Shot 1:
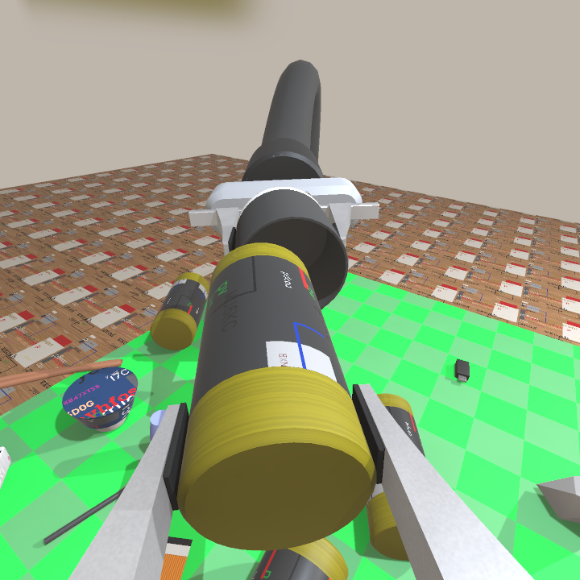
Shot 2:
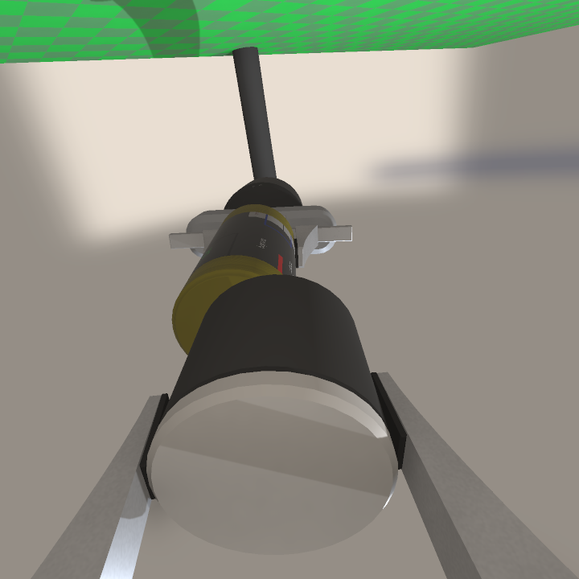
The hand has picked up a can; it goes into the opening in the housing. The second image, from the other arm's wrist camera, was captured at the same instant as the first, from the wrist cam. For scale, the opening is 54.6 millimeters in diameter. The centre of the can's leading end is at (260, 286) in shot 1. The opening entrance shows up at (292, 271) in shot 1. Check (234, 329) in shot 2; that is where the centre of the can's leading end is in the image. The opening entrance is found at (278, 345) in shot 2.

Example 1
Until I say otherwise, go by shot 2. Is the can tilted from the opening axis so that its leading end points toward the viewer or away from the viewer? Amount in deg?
0°
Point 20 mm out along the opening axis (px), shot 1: (297, 291)
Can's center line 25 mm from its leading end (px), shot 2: (242, 298)
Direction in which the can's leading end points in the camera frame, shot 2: [0.00, 0.44, -0.90]
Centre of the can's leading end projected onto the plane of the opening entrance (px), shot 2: (232, 339)
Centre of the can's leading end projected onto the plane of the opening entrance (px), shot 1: (260, 280)

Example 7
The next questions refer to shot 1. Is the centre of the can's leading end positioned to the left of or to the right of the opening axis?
Left
